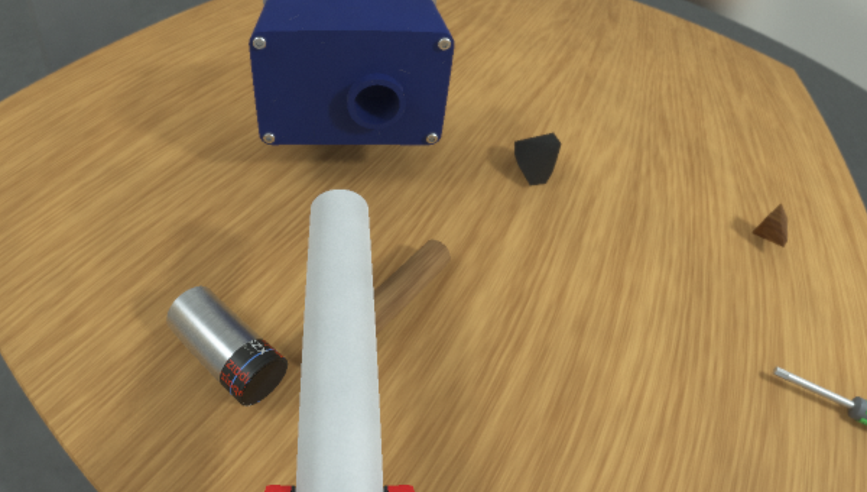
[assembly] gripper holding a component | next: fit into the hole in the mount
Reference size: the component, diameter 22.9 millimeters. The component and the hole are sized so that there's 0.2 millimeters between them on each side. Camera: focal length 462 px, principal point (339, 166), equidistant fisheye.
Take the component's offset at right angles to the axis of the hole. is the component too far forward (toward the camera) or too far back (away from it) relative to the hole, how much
too far back, 6 mm
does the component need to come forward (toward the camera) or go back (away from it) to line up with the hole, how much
forward, 6 mm
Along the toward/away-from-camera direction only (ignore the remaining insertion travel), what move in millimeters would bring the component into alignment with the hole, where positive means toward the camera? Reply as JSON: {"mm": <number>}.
{"mm": 6}
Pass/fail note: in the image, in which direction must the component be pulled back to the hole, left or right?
Right
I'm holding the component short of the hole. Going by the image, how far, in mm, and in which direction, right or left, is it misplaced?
19 mm, left
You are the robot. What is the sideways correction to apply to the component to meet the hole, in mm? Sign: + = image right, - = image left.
+19 mm
